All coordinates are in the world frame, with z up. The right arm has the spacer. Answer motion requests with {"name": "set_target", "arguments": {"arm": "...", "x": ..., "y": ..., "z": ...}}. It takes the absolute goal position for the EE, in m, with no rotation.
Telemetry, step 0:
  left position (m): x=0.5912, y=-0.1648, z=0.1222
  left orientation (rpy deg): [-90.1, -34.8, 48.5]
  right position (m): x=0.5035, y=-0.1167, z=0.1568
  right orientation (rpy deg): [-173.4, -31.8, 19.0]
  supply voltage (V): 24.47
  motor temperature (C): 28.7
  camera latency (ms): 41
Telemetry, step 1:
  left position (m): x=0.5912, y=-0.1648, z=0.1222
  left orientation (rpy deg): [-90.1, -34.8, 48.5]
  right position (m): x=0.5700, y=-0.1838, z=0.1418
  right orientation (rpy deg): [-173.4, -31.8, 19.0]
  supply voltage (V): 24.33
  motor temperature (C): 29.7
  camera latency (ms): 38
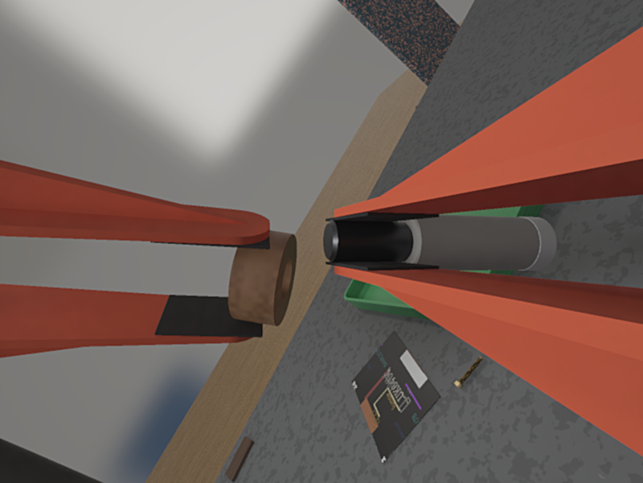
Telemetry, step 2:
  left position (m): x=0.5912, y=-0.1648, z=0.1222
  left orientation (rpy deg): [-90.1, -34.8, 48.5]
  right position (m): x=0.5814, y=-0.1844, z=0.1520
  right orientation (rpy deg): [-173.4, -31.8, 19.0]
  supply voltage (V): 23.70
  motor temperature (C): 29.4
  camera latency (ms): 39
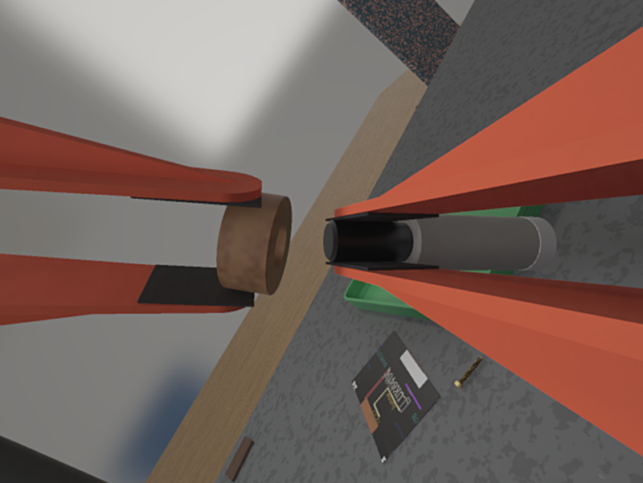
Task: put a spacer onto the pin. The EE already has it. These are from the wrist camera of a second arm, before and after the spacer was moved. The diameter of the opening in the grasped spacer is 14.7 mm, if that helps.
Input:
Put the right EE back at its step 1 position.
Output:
{"name": "set_target", "arguments": {"arm": "right", "x": 0.5700, "y": -0.1838, "z": 0.1418}}
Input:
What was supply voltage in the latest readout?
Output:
23.70 V
